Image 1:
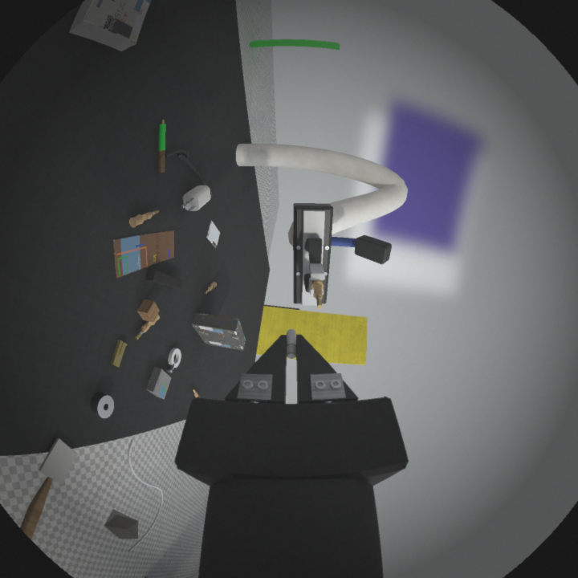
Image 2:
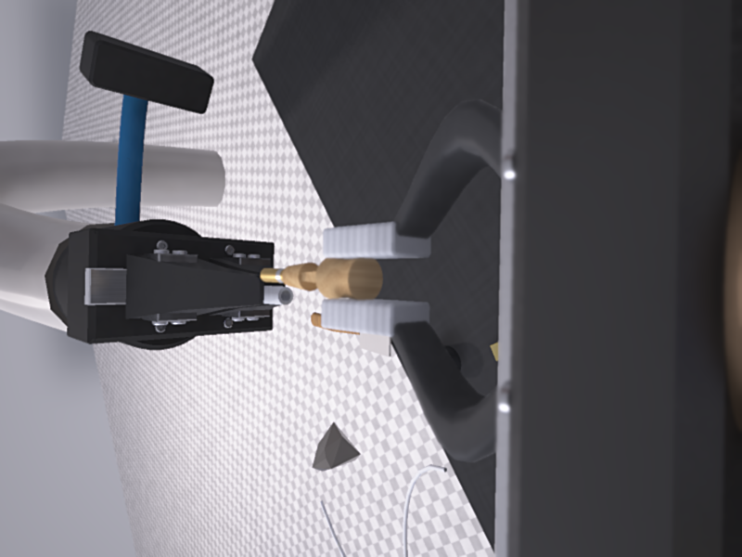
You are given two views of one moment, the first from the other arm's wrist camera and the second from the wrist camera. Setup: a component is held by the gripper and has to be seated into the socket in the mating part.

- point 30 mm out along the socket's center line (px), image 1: [291, 309]
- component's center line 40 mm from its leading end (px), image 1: [317, 283]
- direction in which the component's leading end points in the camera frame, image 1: [-0.07, 0.52, -0.85]
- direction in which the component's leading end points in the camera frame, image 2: [-0.67, -0.03, 0.74]
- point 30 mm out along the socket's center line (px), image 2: [338, 299]
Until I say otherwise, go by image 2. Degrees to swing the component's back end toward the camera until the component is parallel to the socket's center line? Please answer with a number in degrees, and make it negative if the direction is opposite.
-3
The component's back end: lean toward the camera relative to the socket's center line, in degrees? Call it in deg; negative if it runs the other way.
3
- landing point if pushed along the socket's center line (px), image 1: [322, 324]
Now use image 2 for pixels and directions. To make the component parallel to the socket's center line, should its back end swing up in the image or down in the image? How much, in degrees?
up, 1 degree
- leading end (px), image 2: [266, 274]
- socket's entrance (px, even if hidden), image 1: [291, 332]
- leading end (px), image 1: [319, 306]
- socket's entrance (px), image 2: [285, 295]
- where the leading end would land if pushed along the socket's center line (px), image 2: [230, 274]
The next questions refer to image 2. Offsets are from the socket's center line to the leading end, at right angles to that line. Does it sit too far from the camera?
No.
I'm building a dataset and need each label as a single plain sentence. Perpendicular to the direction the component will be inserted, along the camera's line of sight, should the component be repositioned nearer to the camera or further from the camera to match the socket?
It should be repositioned further from the camera.
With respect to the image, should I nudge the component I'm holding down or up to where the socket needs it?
down
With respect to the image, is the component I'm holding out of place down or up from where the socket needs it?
up
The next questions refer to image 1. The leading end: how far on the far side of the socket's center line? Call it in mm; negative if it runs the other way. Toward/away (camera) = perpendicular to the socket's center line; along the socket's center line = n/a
-5.2
